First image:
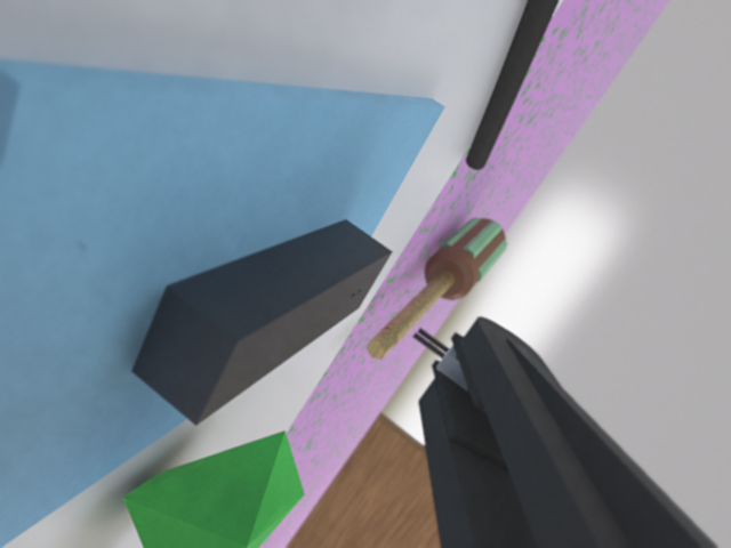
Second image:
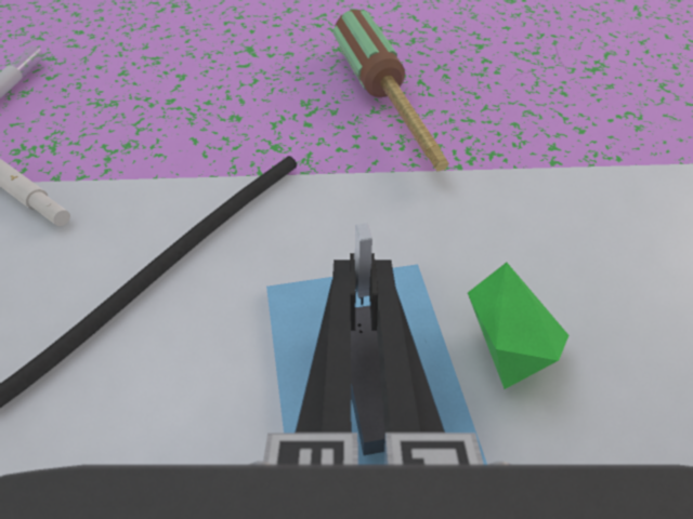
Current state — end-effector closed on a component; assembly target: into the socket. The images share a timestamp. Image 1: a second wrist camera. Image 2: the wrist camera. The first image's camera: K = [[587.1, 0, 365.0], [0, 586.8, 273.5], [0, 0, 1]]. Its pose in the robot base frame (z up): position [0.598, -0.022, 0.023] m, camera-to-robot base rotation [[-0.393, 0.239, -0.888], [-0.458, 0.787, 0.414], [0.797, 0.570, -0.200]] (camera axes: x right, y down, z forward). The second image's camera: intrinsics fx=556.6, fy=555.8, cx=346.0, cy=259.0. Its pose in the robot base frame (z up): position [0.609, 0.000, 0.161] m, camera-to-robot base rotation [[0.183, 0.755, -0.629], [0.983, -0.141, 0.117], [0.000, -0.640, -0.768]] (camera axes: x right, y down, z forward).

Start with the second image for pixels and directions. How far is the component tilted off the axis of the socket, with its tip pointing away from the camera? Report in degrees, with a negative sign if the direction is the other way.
0
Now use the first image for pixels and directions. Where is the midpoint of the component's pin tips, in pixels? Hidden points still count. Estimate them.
(416, 332)
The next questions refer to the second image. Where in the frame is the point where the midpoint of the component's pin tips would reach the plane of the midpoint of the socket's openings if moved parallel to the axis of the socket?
(360, 321)
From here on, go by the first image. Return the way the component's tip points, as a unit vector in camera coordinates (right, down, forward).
[-0.79, -0.57, 0.21]
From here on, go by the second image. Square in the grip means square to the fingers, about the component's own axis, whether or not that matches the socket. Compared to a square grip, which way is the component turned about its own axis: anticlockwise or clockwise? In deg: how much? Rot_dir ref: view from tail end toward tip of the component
Hard to tell from this view: somewhere between 5° clockwise and 24° anticlockwise. I'd look again from closer, or from another side.
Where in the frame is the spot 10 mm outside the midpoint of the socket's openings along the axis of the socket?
(360, 311)
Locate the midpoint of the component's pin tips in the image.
(361, 301)
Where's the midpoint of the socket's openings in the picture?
(360, 328)
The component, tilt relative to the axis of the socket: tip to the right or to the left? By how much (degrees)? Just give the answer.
0°
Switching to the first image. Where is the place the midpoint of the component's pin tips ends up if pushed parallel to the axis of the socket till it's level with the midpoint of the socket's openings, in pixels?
(360, 292)
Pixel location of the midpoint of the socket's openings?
(356, 293)
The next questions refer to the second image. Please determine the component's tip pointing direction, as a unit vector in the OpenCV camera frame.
[0.00, 0.63, 0.77]
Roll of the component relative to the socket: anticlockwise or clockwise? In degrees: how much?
Hard to tell from this view: probably between 10° clockwise and 19° anticlockwise. A closer look or another angle would help.
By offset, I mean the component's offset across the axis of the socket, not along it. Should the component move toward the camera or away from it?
toward
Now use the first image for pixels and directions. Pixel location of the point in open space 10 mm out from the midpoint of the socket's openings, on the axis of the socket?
(404, 328)
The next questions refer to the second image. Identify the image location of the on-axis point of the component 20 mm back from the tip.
(362, 261)
